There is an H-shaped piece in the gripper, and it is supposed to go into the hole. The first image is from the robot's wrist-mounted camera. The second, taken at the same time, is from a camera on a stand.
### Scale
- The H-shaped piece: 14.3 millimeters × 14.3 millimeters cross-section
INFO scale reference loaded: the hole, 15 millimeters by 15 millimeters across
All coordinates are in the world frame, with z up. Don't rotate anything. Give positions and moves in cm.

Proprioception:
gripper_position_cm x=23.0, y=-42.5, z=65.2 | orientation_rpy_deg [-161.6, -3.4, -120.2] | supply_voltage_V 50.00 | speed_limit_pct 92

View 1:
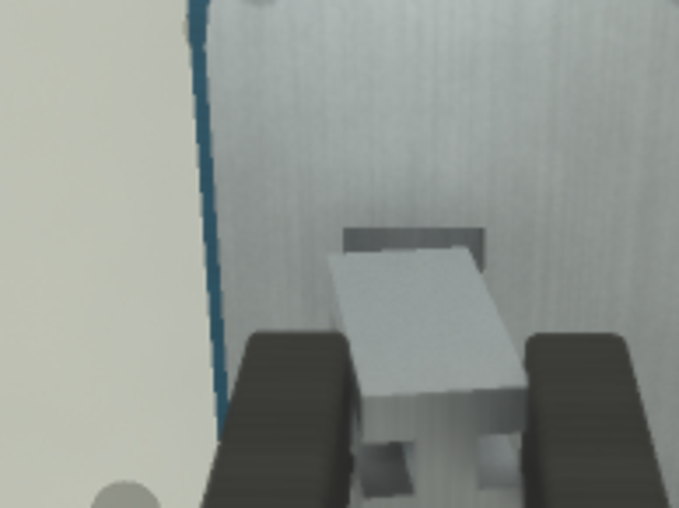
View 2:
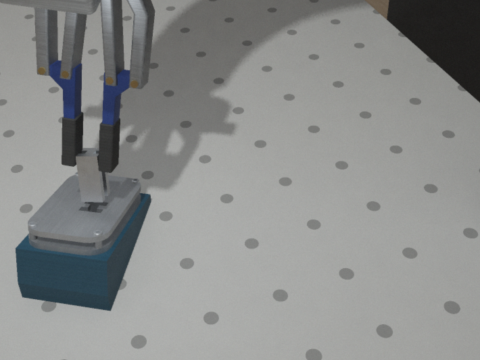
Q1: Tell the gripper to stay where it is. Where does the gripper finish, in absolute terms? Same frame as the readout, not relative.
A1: x=23.0, y=-42.5, z=65.2
